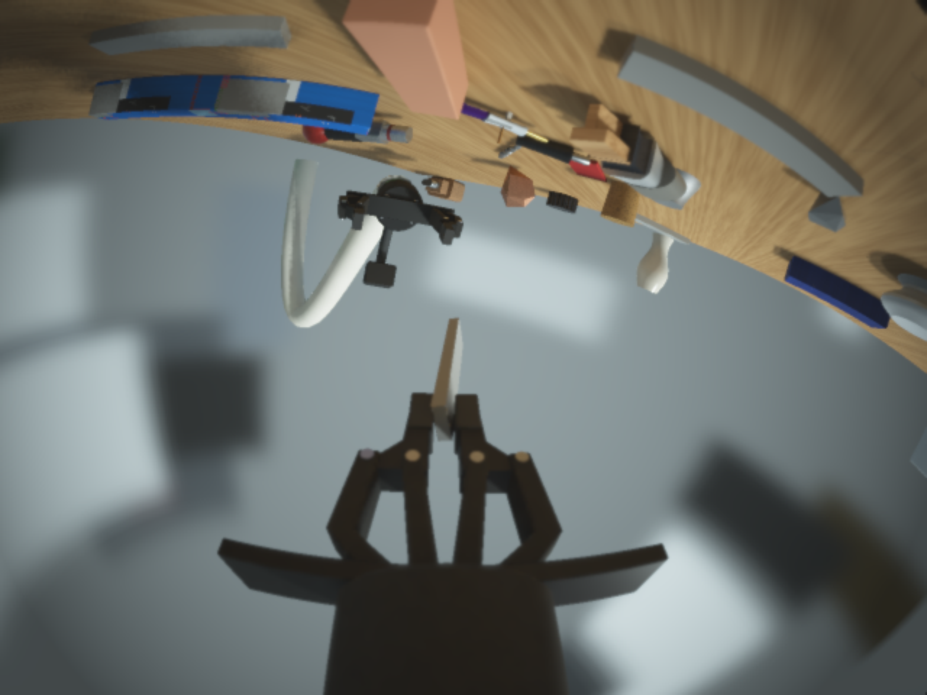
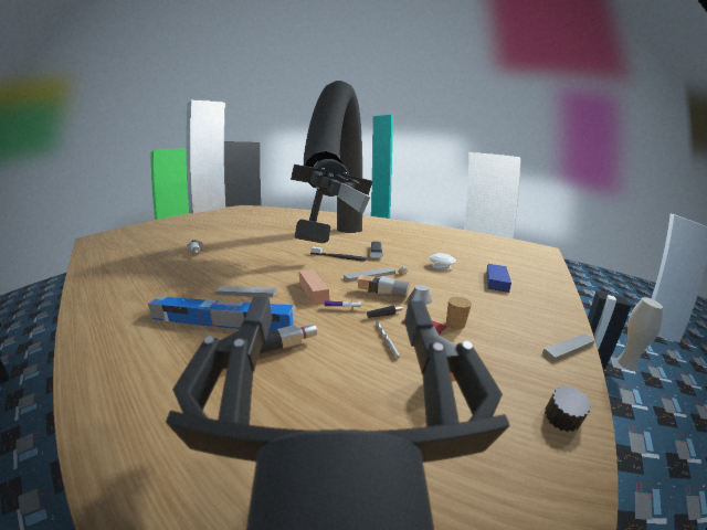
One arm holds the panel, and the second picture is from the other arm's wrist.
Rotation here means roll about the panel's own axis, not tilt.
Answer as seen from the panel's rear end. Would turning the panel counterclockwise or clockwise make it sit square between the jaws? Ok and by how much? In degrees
10° clockwise

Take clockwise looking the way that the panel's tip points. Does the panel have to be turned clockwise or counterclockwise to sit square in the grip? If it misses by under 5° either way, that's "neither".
clockwise
